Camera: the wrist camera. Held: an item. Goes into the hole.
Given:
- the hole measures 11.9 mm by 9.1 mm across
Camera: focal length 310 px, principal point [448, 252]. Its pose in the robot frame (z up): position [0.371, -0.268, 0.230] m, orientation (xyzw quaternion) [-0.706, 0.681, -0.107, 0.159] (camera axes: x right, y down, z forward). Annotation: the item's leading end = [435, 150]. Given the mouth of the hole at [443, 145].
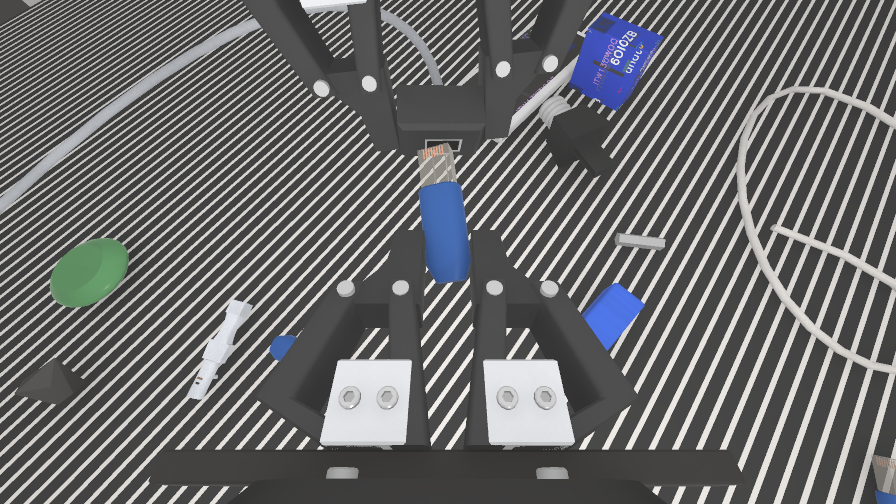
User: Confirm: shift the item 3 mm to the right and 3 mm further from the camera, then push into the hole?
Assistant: No. Swing the item's tail end 4° to the left, pivoting on its leading end. Roll it 21° clockwise, as seen from its tail end. Then make that move, and slide it straight in.
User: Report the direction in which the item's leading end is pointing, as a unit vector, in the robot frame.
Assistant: [0.97, 0.15, 0.20]
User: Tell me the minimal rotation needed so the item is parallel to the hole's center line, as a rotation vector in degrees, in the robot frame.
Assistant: [1, 0, -4]
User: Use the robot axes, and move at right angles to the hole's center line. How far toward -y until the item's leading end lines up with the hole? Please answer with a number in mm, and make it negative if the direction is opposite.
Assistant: +3
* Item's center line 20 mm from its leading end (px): [441, 202]
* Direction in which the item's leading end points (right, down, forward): [-0.12, -0.98, 0.18]
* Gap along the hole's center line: 3 mm
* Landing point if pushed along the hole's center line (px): [434, 142]
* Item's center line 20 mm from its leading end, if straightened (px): [437, 202]
